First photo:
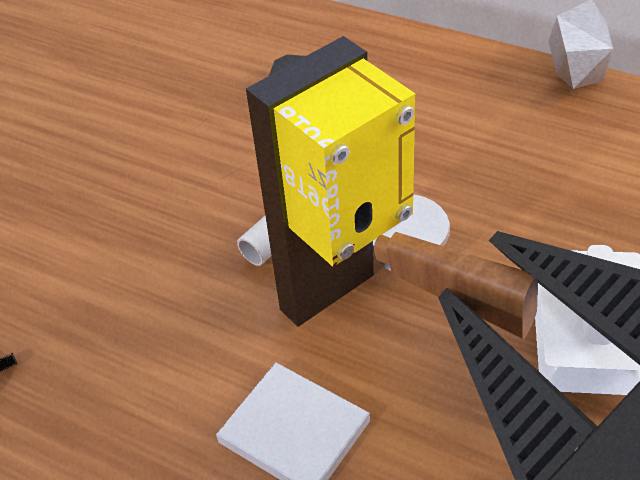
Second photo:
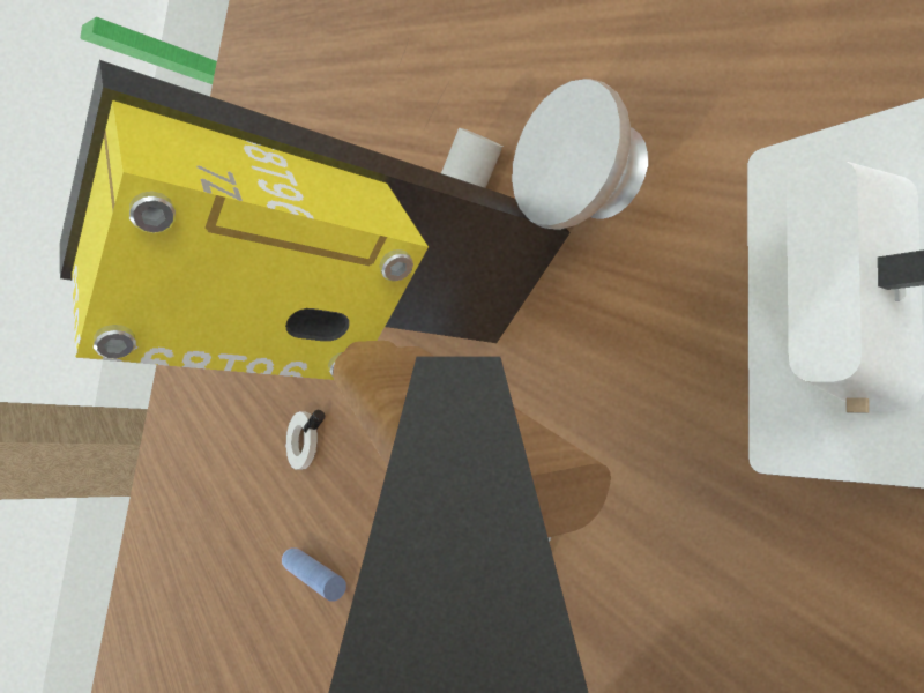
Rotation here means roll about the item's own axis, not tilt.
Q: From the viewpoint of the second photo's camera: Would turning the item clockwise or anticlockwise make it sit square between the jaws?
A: Anticlockwise

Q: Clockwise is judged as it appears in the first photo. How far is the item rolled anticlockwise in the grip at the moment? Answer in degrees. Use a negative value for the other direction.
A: -23
